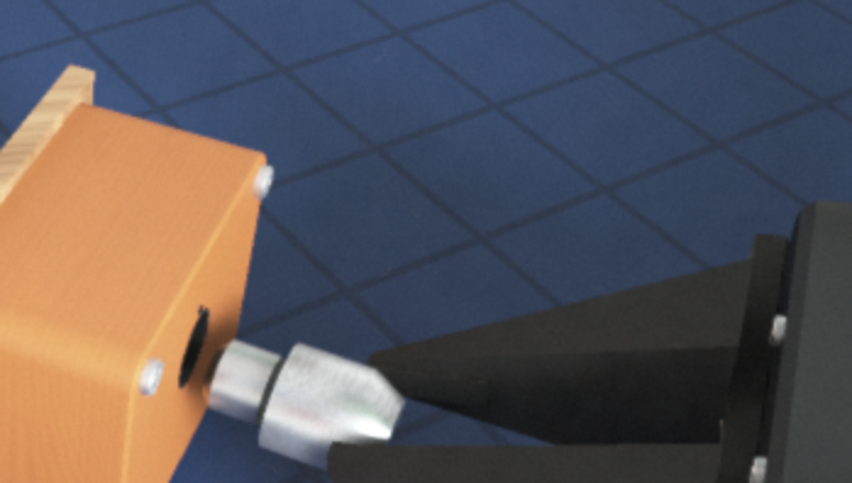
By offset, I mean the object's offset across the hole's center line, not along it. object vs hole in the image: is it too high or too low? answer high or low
low
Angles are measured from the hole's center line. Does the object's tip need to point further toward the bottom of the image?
Yes
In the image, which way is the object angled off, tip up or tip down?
Tip up
